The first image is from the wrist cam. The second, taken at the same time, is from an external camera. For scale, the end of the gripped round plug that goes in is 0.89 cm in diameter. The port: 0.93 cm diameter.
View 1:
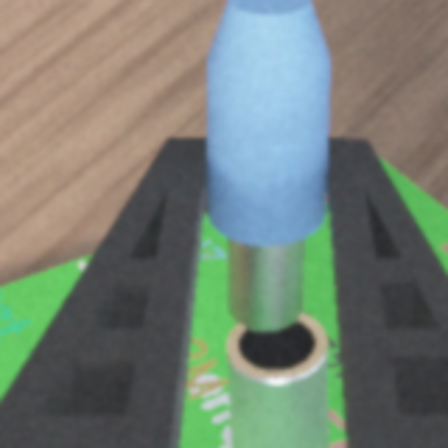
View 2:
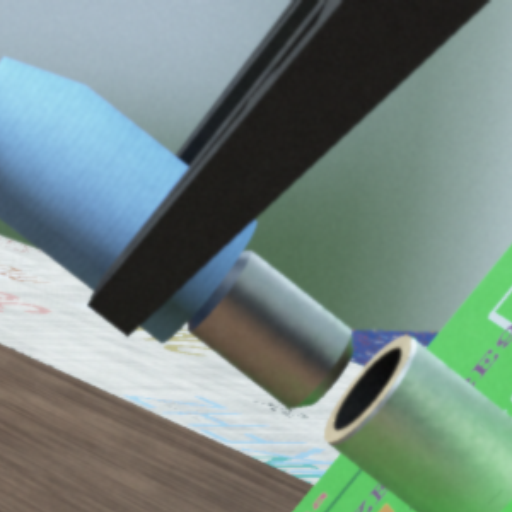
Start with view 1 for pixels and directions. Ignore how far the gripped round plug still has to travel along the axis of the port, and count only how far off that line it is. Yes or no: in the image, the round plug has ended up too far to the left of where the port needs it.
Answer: Yes

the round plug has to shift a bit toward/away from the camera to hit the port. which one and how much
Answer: toward, 0.7 mm

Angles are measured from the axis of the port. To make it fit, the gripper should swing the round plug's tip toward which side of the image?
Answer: Right

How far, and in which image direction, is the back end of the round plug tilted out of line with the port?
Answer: 2° to the right

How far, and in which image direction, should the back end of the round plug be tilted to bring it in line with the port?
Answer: 2° to the left
